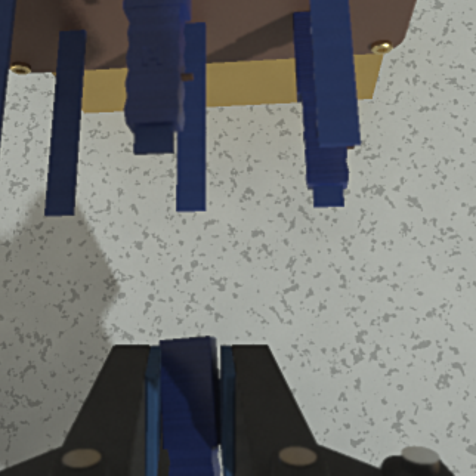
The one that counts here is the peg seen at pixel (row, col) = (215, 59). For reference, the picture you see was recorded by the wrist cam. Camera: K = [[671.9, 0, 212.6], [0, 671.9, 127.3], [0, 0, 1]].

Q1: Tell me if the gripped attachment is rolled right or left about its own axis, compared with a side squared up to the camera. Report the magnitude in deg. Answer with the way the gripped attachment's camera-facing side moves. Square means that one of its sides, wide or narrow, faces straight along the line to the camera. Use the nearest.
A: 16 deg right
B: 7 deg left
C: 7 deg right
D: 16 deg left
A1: D

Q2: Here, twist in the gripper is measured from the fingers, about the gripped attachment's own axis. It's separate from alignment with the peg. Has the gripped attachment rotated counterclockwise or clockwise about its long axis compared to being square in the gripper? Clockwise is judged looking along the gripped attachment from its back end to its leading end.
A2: Counterclockwise

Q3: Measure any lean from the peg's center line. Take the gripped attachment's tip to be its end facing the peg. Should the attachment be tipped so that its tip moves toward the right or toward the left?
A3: Its tip should move toward the right.

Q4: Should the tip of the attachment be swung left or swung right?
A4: It should be swung right.

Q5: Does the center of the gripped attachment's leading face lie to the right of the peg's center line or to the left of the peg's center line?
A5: Right
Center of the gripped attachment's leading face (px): (187, 338)
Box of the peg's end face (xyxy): [44, 214, 74, 216]
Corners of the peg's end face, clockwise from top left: (44, 215), (72, 214), (74, 215), (46, 216)
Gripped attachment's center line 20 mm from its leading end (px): (193, 447)
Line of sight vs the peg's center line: 77 deg
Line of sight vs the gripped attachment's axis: 86 deg
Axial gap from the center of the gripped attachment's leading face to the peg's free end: 25.2 mm
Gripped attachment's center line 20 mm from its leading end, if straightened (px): (186, 447)
